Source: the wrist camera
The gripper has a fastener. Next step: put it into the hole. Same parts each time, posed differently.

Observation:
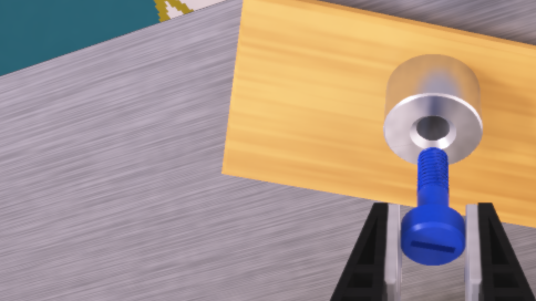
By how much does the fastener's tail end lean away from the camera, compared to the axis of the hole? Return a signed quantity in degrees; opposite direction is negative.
0

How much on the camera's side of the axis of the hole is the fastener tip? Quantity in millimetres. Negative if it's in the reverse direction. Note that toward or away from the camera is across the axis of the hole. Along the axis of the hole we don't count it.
0

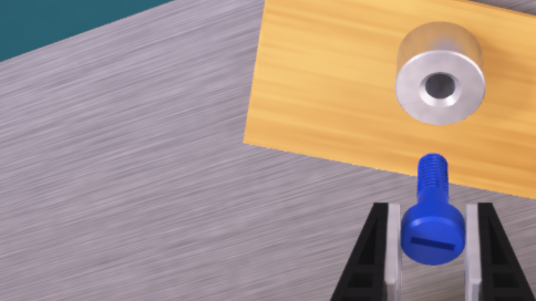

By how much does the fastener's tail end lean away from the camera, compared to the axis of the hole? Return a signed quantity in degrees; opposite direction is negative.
-1

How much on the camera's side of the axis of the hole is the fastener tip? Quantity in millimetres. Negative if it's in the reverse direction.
-1
